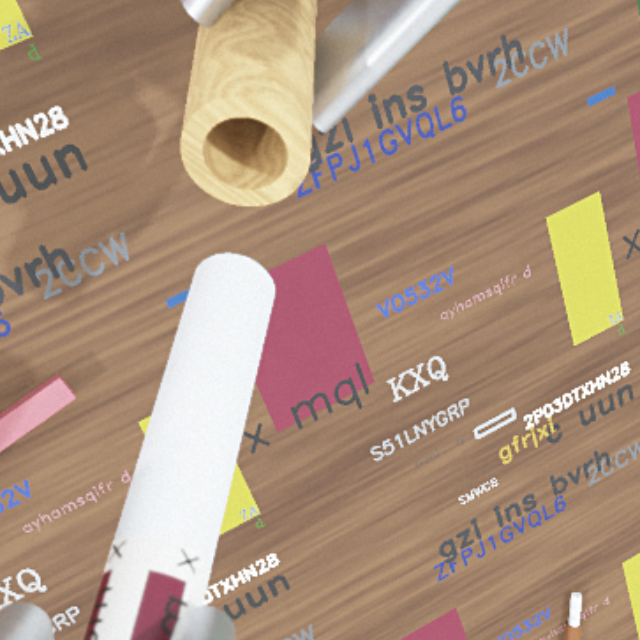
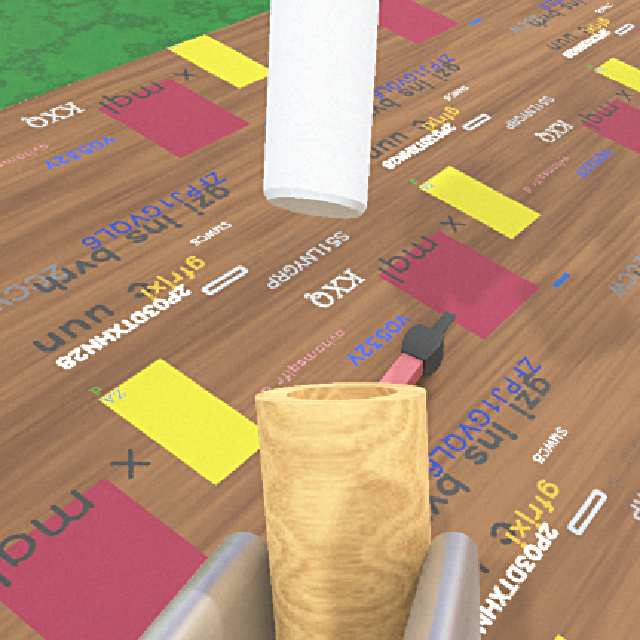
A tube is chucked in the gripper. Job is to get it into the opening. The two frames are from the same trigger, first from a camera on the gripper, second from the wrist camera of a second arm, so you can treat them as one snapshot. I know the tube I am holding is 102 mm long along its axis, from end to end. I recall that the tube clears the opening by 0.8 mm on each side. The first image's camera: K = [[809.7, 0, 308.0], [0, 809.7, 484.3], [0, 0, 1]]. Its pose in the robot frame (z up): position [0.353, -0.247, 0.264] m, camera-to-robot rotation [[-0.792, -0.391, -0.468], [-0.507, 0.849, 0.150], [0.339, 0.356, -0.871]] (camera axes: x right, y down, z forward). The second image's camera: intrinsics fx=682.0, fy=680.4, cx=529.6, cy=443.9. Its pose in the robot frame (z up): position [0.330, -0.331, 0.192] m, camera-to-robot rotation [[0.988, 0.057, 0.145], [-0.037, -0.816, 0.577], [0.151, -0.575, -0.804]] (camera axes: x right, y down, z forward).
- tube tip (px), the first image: [236, 280]
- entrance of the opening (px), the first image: [245, 154]
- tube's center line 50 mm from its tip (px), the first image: [162, 555]
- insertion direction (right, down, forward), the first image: [0.03, -0.87, 0.49]
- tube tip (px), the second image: [315, 208]
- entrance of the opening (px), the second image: [343, 392]
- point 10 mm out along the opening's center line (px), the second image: [338, 318]
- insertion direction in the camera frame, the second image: [0.00, 0.98, 0.21]
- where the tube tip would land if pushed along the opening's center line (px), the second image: [327, 388]
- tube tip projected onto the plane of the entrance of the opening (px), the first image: [245, 178]
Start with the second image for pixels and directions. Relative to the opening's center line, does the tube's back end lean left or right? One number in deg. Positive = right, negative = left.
6
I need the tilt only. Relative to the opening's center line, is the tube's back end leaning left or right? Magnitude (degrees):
right, 6°
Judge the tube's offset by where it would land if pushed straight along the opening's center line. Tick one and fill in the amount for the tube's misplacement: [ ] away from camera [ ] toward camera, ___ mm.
Away from camera, 4 mm
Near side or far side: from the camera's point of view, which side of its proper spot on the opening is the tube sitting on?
Far side
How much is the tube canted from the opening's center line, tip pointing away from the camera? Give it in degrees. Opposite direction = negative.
-3
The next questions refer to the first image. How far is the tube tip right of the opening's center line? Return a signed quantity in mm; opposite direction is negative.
0
